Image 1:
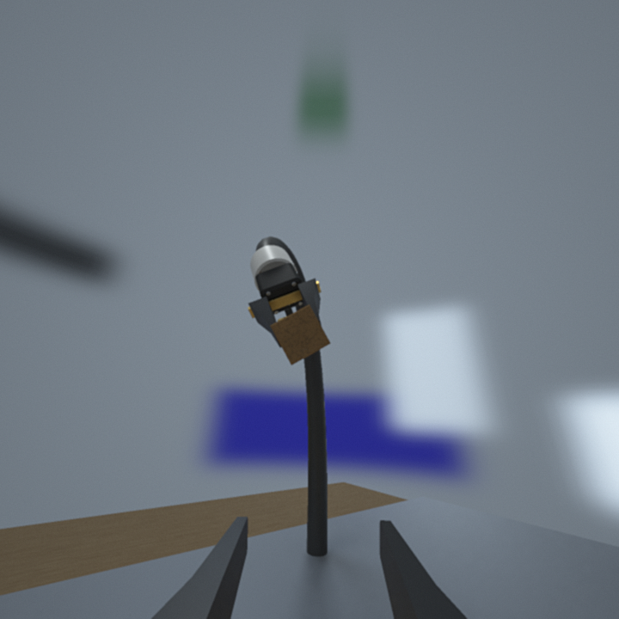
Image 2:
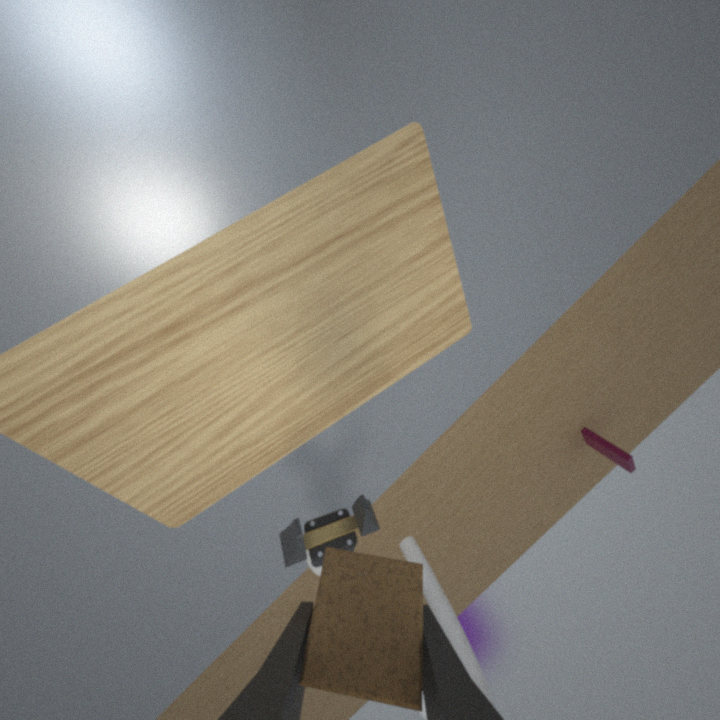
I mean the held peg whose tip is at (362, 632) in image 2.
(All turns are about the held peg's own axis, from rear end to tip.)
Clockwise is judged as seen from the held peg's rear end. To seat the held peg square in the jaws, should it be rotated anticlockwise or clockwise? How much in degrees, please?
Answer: anticlockwise, 7 degrees
